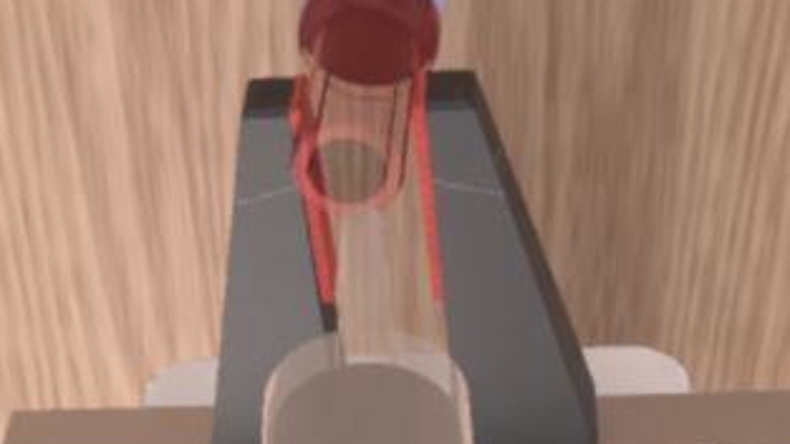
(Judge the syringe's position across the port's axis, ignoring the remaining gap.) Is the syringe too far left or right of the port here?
right
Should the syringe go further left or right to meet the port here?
left
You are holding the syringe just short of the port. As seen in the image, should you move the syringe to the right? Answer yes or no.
No
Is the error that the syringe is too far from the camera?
Yes
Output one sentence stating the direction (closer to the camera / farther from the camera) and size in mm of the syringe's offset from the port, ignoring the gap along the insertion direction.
The syringe is 2.4 mm farther from the camera.
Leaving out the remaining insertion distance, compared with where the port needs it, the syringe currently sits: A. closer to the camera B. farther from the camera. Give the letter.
B
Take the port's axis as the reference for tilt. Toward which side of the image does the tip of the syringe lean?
Left
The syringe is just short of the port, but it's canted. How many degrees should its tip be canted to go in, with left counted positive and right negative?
-6°
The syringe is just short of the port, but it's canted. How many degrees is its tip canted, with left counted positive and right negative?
+6°
